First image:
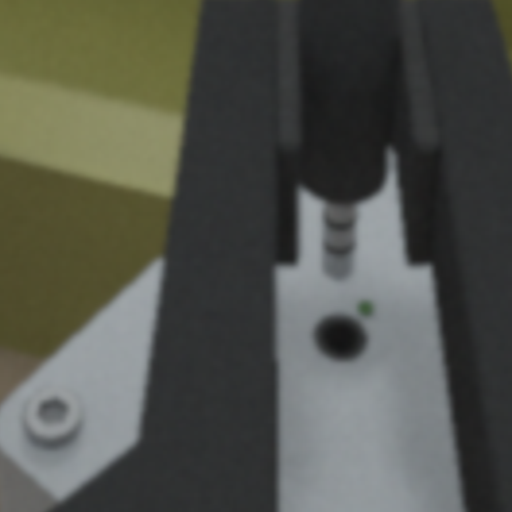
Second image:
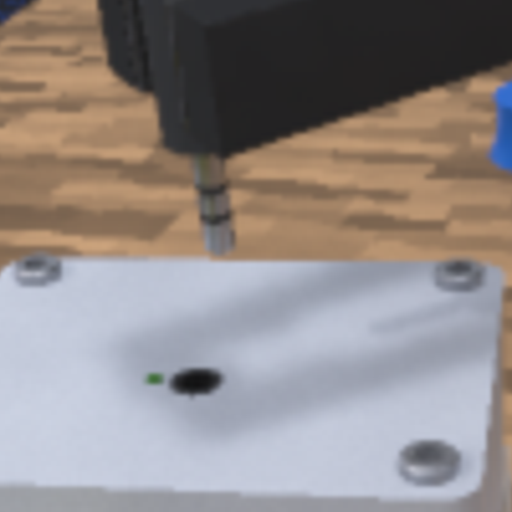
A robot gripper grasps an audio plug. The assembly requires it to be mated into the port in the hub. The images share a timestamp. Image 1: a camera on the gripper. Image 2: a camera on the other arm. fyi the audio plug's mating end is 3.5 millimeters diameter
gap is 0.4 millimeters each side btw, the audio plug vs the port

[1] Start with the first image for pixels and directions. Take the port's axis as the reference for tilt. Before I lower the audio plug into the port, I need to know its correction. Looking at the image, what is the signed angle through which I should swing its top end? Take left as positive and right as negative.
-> -5°

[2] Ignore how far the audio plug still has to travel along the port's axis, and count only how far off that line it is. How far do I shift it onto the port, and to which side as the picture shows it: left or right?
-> 1.6 mm to the right

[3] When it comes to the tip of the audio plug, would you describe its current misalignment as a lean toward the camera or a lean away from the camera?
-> Toward

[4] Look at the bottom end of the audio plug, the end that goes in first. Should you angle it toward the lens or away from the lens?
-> away

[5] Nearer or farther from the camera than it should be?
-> nearer

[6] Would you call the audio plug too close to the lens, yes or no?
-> Yes
